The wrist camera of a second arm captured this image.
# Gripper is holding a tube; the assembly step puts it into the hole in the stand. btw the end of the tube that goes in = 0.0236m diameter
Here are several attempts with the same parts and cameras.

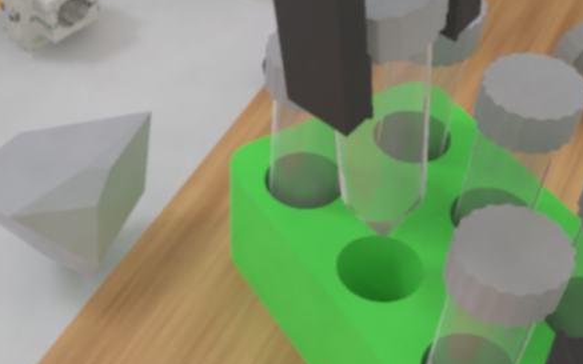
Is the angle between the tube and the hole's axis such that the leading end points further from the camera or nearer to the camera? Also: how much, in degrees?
10° further

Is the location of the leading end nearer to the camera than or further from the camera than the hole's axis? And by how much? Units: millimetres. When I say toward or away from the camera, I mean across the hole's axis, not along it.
1.8 mm further

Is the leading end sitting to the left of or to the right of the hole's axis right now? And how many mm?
1.1 mm left

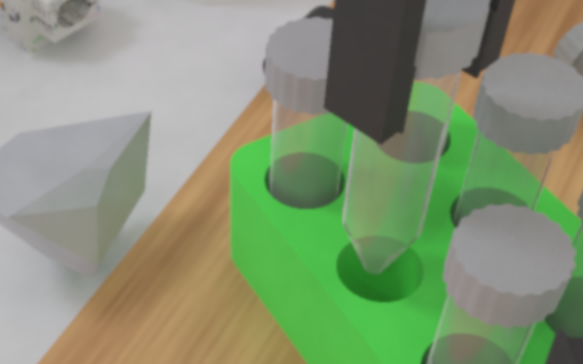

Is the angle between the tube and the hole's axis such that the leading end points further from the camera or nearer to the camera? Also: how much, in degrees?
0°

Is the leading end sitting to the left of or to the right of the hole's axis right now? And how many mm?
1.9 mm left

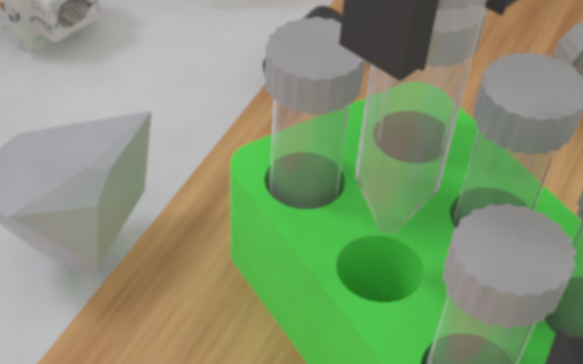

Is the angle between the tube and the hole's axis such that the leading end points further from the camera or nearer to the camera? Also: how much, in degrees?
0°

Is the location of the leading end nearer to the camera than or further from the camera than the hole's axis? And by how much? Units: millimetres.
0.0 mm

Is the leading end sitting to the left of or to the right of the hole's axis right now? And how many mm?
0.0 mm

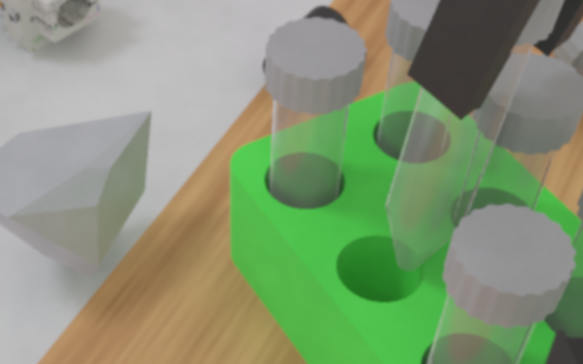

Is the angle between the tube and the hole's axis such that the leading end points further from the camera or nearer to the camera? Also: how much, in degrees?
9° nearer

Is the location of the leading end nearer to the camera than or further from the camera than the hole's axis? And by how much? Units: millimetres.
3.0 mm further

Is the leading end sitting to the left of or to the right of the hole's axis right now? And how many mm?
8.0 mm right

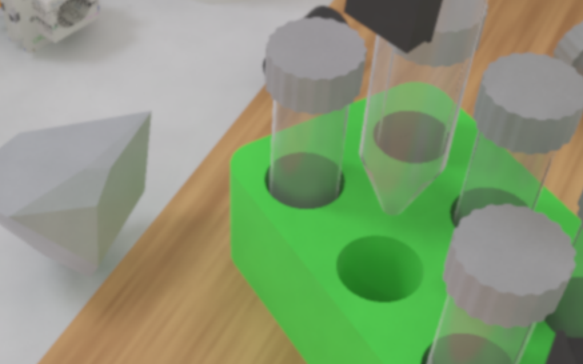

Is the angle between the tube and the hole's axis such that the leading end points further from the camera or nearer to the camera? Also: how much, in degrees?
0°

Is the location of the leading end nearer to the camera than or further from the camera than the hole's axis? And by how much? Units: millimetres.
0.0 mm

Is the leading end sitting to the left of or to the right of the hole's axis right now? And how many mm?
0.2 mm right

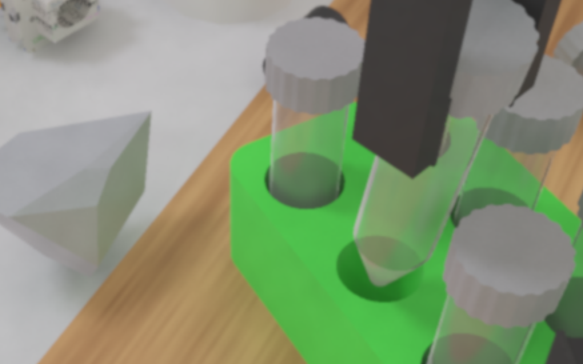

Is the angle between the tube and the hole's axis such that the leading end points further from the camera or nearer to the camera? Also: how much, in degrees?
4° further

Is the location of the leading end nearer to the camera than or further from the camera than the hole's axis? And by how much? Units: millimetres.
7.3 mm nearer

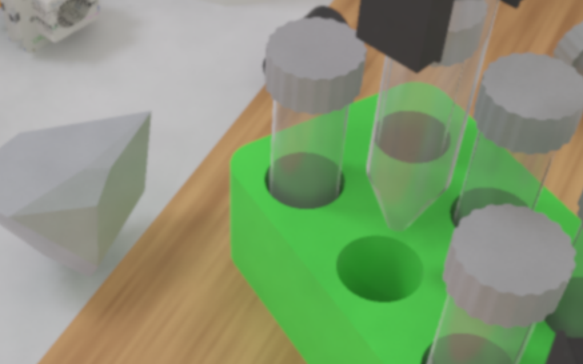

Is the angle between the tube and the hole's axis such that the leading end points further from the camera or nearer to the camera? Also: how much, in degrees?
1° nearer

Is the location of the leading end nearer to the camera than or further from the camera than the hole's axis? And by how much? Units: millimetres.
1.6 mm further

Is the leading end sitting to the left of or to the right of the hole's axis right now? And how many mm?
2.6 mm right

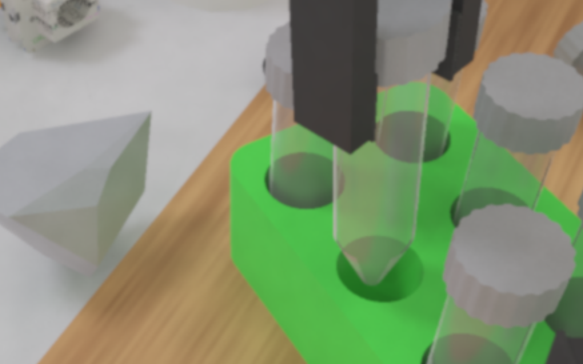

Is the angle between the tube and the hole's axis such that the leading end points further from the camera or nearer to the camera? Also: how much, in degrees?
0°

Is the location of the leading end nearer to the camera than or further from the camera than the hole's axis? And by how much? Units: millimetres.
5.4 mm nearer

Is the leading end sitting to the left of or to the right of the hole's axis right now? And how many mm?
2.0 mm left
